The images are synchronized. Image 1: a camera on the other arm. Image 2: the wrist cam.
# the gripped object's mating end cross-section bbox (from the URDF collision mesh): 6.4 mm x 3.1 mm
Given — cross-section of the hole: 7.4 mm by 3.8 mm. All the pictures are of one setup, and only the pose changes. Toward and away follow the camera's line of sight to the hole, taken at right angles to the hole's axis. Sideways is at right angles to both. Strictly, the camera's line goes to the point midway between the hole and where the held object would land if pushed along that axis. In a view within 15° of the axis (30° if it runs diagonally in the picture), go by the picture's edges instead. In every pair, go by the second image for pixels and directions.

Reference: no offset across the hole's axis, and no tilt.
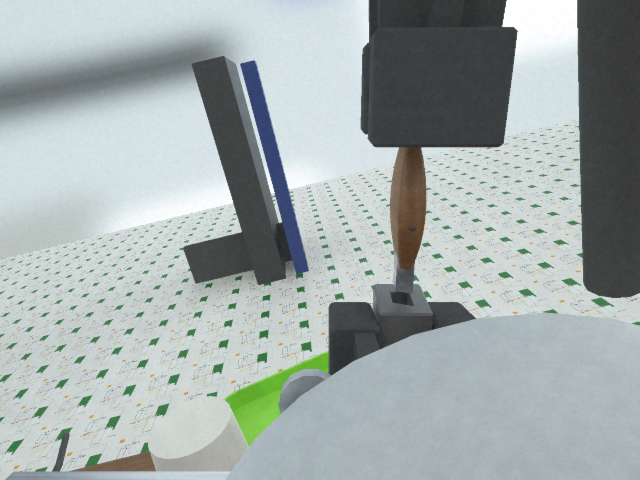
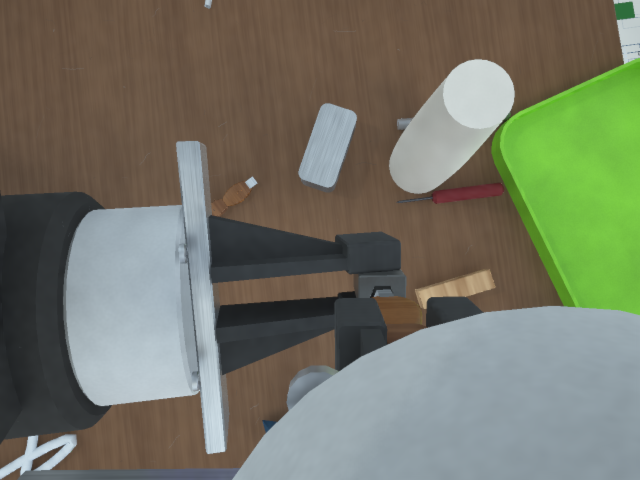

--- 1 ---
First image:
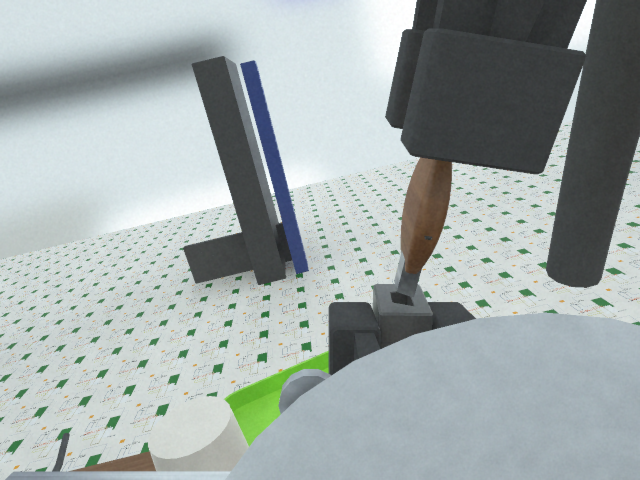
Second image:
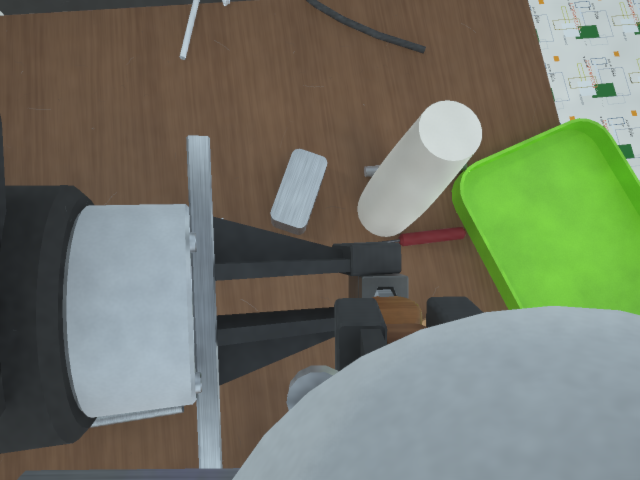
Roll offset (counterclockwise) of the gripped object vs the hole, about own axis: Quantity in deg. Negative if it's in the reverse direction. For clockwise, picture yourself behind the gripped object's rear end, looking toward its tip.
1
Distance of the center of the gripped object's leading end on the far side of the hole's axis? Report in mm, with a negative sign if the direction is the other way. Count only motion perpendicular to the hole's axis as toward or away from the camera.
-1.1
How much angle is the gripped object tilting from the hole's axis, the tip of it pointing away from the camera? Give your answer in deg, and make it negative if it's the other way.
1
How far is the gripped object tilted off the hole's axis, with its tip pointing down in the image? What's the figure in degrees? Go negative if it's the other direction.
-11
